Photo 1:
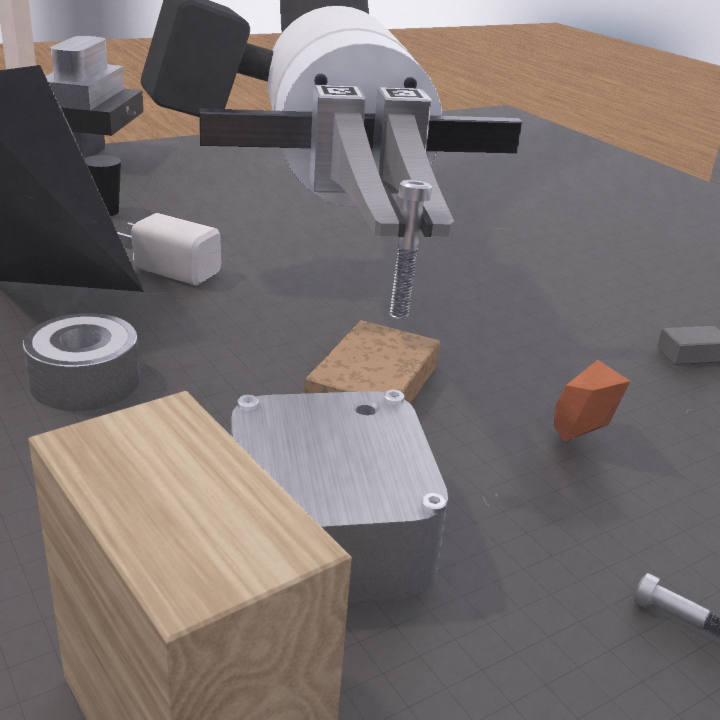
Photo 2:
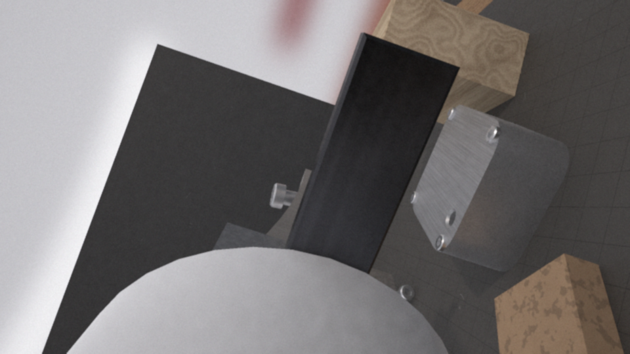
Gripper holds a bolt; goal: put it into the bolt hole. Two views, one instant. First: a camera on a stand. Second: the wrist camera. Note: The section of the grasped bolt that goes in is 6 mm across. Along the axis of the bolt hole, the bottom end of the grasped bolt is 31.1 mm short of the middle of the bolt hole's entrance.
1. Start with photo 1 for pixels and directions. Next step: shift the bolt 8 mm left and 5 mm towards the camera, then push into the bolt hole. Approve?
No. Tilt the bolt's tail end 8 degrees towards the camera, pivoting on its tip. Then make that move, and guide it straight in.
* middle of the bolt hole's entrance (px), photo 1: (365, 407)
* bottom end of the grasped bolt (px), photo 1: (399, 315)
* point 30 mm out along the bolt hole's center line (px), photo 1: (373, 324)
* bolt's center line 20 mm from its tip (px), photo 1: (407, 252)
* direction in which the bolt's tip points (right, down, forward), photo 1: [-0.10, 0.92, 0.37]
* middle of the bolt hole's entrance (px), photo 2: (450, 218)
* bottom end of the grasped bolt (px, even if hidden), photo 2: (371, 215)
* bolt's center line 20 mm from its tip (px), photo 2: (323, 205)
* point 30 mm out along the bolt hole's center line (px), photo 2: (381, 195)
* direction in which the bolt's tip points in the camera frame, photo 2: [0.96, 0.22, 0.19]
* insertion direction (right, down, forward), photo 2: [0.95, 0.31, 0.08]
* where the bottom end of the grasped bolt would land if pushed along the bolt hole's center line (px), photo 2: (444, 239)
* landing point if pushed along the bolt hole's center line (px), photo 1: (390, 401)
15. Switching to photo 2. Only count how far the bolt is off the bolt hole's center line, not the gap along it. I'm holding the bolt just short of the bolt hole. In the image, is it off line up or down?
down
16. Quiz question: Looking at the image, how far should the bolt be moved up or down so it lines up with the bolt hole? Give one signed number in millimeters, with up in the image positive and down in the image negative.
+9 mm
